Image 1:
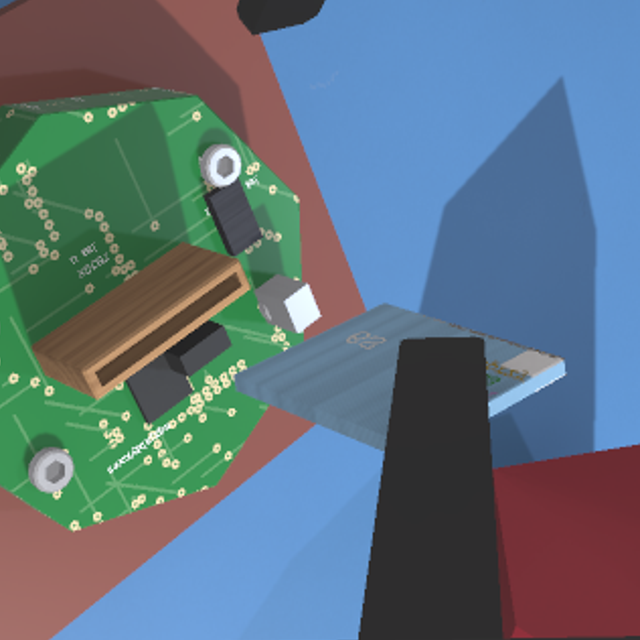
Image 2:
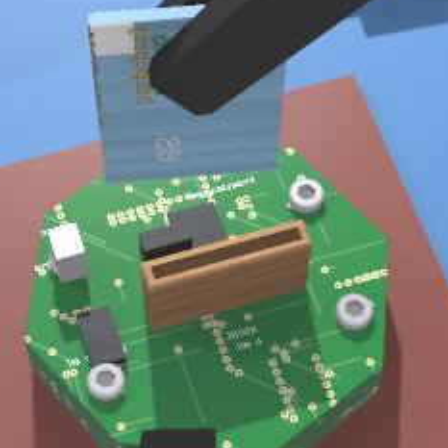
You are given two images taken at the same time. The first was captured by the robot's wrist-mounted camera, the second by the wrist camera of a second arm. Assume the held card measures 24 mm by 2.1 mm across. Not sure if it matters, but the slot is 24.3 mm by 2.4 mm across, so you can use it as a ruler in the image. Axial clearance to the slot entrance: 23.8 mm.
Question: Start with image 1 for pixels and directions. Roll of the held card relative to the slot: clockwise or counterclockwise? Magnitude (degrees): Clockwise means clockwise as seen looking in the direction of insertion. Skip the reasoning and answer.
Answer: Clockwise, 12°
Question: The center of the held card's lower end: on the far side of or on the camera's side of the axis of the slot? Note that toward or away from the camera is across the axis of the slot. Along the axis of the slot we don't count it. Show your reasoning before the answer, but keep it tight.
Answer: Image 1: leading end at x=311, y=344, slot at x=170, y=327
Image 2: leading end at x=190, y=171, slot at x=226, y=252
Let g be the gap along the axis, d the offset away from image 1's camera, and s the offset downward in image 1
s ≈ -4.2 mm
In image 1 it looks 16.8 mm out along the axis: 0.58 g + 0.82 d + 0.01 s = 16.8
In image 2 it looks -5.4 mm across the axis (right is positive): -0.86 d + 0.52 s = -5.4
Solving: g = 23.8 mm, d = 3.7 mm
So: Far side
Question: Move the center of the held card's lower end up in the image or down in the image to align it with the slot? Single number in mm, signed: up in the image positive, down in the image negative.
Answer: -4.2
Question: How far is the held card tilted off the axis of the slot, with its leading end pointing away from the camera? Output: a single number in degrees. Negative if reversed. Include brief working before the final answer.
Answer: If it were straight, the held card would be seen about 40° from end-on
It's seen about 40° from end-on
Its back end leans 40 - 40 = 0°
So: 0
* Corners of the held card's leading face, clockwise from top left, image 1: x=232, y=374, x=383, y=302, x=385, y=317, x=235, y=390
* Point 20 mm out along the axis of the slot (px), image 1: x=259, y=361
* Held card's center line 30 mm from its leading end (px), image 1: x=478, y=404
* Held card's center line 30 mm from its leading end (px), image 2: x=188, y=23
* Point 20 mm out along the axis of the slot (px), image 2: x=229, y=178
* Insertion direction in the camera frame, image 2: [0.01, 0.40, 0.92]
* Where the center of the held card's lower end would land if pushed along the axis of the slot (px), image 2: x=191, y=260
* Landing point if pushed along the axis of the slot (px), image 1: x=204, y=306
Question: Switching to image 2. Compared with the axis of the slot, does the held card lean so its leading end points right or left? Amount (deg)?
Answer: 0°
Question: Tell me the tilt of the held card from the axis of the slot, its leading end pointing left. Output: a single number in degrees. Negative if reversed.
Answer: 0
